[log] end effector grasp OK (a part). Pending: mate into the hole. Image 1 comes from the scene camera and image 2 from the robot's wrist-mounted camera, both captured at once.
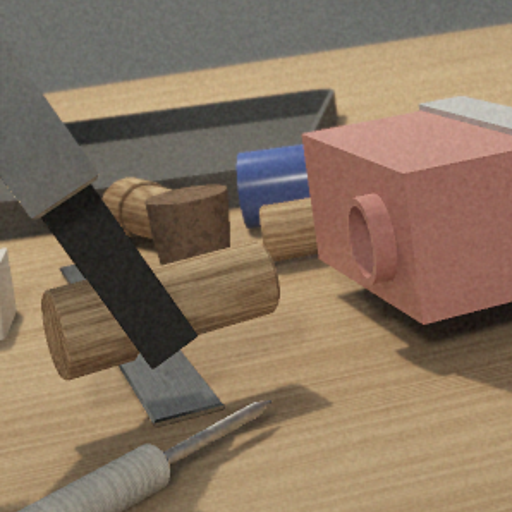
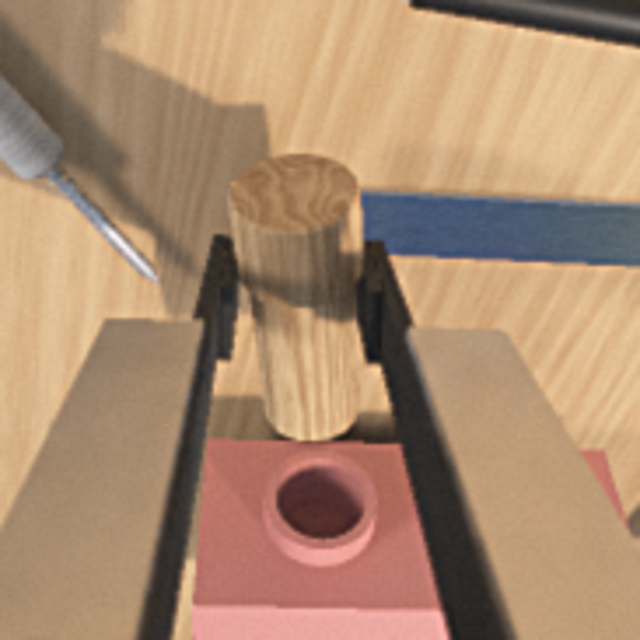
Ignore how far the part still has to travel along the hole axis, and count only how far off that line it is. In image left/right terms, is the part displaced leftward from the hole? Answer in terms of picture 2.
Yes

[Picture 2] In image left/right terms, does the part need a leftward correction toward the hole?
No

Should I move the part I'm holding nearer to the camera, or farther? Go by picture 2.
I should move it nearer.

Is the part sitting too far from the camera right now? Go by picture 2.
Yes

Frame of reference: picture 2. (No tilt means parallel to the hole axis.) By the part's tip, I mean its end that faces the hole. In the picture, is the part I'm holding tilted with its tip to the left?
No

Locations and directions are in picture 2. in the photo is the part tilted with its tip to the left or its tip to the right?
right

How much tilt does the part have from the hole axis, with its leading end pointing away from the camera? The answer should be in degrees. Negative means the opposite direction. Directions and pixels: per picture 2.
0
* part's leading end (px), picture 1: x=266, y=275
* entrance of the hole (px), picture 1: x=360, y=241
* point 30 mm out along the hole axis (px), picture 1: x=248, y=267
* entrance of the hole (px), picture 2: x=320, y=497
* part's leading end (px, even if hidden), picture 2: x=312, y=405
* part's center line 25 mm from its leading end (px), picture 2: x=304, y=312
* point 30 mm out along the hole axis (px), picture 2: x=329, y=402
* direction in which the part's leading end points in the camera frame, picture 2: [0.07, 0.83, 0.56]
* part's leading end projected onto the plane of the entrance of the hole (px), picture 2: x=306, y=487
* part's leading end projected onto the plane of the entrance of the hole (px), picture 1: x=365, y=252
